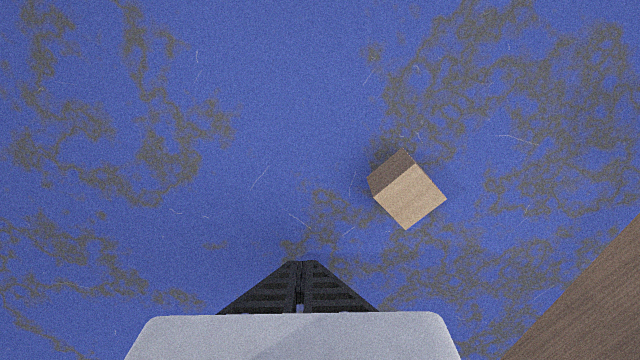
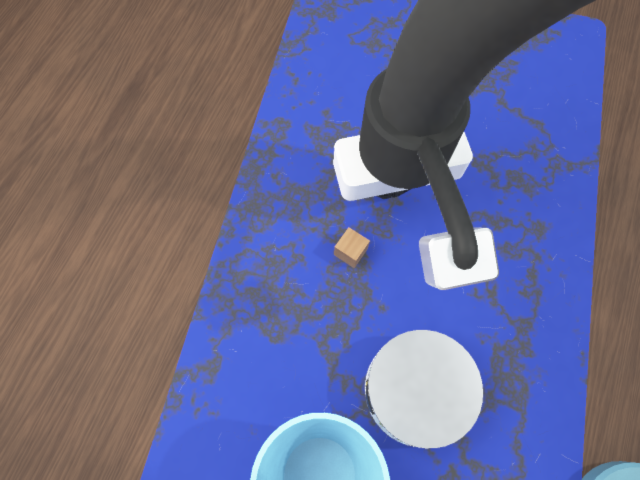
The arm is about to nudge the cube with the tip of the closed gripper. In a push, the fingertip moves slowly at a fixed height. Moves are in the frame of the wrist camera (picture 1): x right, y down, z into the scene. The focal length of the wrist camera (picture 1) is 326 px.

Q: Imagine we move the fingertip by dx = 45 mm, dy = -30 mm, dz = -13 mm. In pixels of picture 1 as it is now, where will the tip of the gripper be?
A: (399, 208)

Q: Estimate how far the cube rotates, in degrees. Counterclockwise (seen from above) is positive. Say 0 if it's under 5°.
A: 46
